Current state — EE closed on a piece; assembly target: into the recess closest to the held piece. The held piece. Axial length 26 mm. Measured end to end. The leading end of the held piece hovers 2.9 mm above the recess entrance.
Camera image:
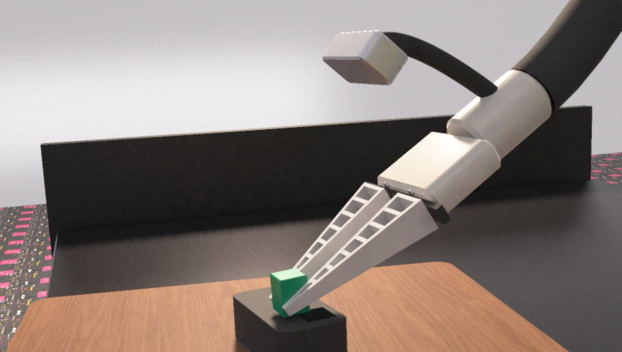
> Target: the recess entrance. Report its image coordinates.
(315, 314)
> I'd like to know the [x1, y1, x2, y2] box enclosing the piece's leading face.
[274, 304, 308, 317]
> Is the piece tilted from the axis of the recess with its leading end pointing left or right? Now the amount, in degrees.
2 deg right
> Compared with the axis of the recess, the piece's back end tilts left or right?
Left
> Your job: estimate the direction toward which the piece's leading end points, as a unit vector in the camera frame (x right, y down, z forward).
[0.08, 0.98, 0.20]
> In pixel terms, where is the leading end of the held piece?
(291, 310)
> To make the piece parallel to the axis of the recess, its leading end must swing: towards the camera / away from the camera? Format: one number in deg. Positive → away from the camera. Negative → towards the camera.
-1
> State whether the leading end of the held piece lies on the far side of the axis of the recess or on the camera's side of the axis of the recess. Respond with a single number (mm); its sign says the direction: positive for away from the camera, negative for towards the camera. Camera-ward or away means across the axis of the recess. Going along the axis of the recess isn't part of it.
1.1
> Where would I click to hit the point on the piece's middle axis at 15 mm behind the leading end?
(289, 289)
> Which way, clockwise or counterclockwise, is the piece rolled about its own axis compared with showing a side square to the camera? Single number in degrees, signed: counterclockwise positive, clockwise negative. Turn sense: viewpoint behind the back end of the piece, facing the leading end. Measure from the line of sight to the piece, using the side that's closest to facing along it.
21
